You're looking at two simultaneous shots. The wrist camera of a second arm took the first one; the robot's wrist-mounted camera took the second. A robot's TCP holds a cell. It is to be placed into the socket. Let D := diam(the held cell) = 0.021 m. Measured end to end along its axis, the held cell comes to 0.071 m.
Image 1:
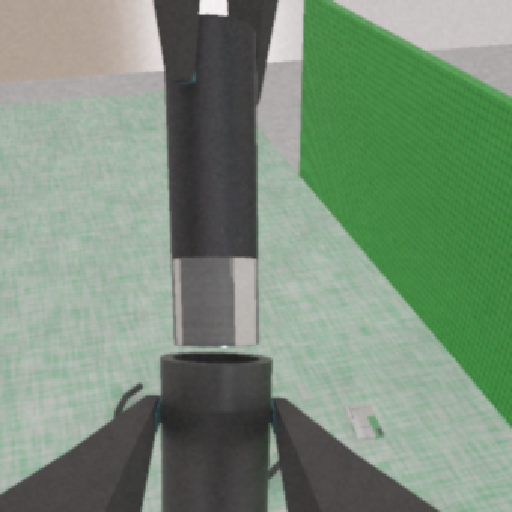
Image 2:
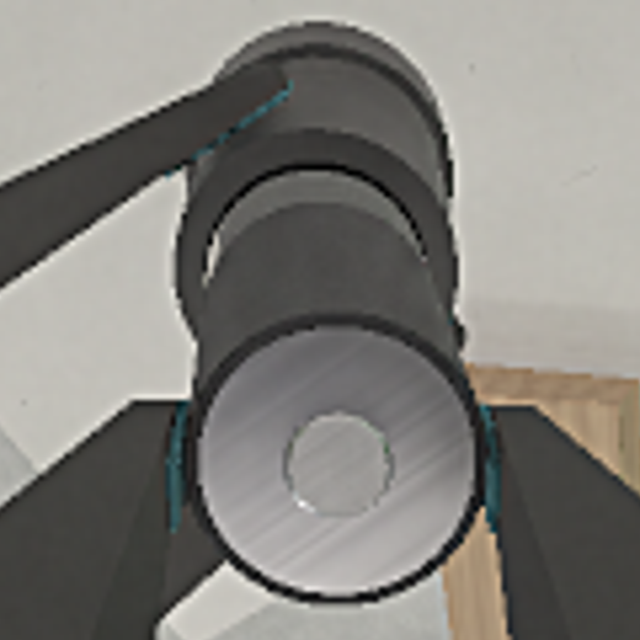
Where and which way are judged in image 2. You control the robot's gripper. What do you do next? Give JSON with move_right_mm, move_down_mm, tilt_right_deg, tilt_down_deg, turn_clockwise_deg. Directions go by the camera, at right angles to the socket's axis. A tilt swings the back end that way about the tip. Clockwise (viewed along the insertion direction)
{"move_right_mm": 0.0, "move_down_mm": 0.0, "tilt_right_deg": -2, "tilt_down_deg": 4, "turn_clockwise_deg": 0}
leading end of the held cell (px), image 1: (216, 345)
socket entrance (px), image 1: (216, 358)
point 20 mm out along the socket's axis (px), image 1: (217, 274)
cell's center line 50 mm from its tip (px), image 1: (211, 127)
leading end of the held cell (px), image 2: (316, 279)
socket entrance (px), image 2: (316, 271)
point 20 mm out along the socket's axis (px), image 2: (314, 325)
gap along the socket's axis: 3 mm
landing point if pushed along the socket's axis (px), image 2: (316, 271)
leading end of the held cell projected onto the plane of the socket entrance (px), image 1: (216, 358)
